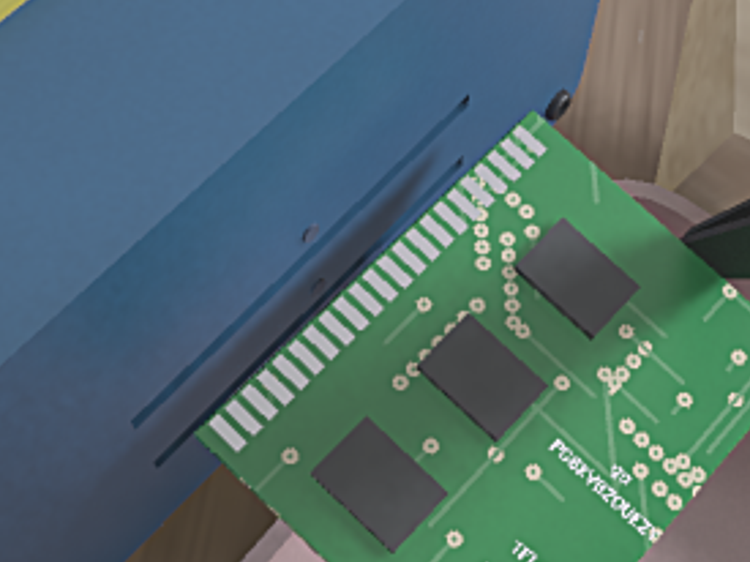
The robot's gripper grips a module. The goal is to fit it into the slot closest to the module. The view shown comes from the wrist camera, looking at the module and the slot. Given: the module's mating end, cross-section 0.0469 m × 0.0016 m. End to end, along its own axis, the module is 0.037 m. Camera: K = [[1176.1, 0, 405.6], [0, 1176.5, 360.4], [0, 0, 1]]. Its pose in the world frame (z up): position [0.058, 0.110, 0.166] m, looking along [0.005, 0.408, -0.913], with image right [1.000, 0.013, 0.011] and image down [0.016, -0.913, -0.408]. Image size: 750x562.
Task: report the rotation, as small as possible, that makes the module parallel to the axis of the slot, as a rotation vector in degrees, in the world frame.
[-6, -8, 1]

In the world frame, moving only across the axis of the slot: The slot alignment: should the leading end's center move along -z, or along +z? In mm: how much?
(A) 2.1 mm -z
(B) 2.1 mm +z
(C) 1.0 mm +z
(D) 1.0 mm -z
D

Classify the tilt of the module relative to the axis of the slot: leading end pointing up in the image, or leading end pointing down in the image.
Up

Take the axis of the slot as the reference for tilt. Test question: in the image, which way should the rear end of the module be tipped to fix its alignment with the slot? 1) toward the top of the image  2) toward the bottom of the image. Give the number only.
1

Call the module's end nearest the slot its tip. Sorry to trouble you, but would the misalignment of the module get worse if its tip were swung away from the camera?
No

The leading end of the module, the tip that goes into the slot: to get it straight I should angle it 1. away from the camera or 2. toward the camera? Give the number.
1

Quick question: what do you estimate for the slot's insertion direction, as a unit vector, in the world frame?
[-0.76, 0.64, 0.00]

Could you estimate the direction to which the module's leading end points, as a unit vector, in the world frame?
[-0.74, 0.65, 0.18]

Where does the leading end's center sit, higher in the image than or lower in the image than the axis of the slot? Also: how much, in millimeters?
Higher, 2.8 mm
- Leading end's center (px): [372, 262]
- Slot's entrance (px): [311, 252]
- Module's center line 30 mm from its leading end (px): [608, 480]
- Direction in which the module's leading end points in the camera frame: [-0.73, -0.68, 0.10]
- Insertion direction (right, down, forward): [-0.76, -0.60, 0.26]
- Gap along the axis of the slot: 5.6 mm
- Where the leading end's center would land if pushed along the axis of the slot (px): [329, 229]
